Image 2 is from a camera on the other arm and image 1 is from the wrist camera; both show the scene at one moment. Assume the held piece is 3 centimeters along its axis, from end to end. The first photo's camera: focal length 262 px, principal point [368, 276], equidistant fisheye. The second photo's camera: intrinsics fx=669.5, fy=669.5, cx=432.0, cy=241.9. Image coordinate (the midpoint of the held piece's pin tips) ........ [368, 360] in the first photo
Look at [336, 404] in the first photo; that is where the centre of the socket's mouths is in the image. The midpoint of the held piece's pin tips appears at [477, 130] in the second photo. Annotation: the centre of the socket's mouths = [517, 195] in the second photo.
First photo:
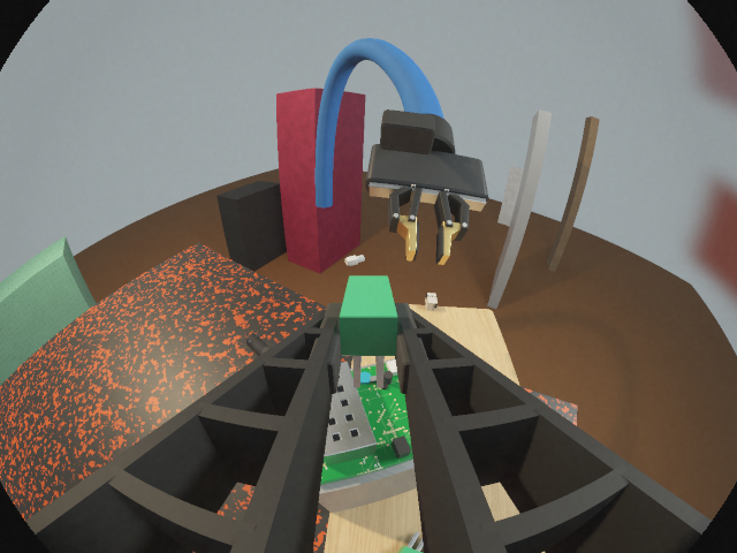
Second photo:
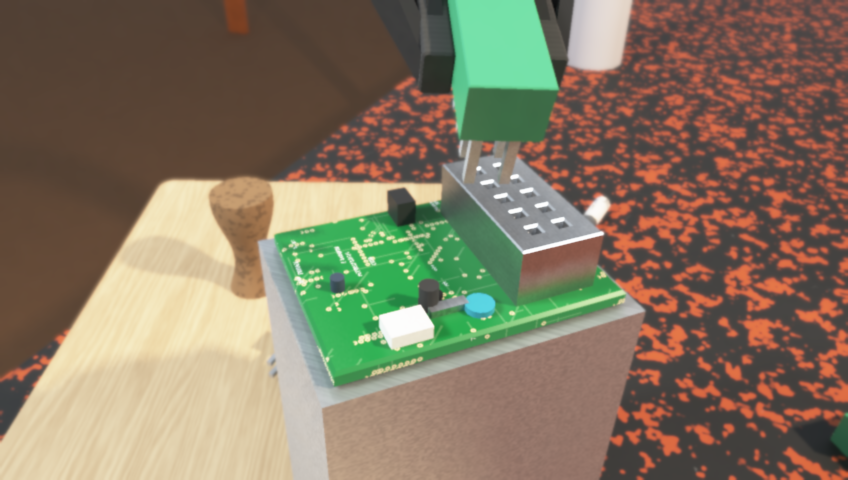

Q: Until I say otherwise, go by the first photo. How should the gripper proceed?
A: Swing the held piece's back end 18° towards the camera, pivoting on its lower end. Roll it 18° counterclockwise, as seen from its back end. Move the held piece 14 mm left and 8 mm towards the camera. Then guide it straight in.
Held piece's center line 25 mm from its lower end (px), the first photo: [368, 304]
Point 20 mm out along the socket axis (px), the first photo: [333, 381]
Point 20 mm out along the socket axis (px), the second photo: [525, 127]
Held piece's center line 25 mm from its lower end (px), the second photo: [495, 41]
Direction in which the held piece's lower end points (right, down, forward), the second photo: [-0.10, 0.60, 0.79]
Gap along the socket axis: 24 mm
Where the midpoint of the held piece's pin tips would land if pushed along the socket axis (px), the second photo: [471, 214]
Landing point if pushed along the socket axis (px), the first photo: [366, 389]
